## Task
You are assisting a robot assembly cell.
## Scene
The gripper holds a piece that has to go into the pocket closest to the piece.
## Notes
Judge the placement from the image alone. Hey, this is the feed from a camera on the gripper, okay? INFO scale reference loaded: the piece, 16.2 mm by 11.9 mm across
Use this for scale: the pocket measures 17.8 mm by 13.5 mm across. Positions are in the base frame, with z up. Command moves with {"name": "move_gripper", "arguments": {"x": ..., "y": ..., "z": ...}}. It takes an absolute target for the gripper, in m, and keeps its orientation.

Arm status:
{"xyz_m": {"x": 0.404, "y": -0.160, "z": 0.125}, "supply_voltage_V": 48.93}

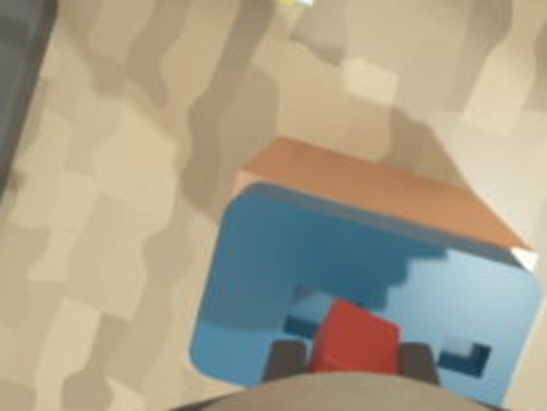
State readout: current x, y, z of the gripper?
{"x": 0.404, "y": -0.160, "z": 0.125}

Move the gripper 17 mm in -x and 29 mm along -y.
{"name": "move_gripper", "arguments": {"x": 0.387, "y": -0.189, "z": 0.125}}
